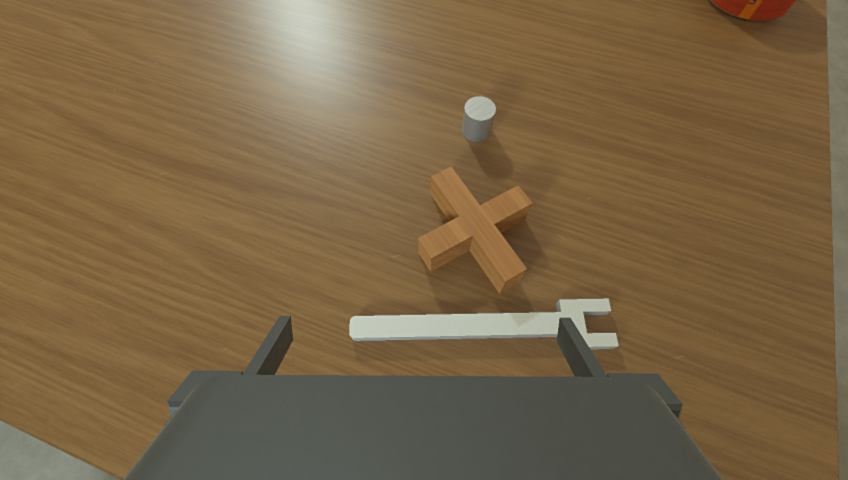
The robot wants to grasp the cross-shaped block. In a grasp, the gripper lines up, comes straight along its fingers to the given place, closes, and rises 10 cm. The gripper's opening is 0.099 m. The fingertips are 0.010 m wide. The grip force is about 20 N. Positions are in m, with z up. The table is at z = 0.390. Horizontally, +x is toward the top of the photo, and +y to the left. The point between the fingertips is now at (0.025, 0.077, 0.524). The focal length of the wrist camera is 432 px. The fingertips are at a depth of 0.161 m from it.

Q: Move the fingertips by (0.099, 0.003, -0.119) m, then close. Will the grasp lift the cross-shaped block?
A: No.

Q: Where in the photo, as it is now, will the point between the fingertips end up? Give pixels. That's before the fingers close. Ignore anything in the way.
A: (419, 232)

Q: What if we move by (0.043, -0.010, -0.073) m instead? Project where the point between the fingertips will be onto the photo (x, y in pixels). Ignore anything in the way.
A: (441, 285)

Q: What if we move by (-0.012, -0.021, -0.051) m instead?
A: (470, 381)
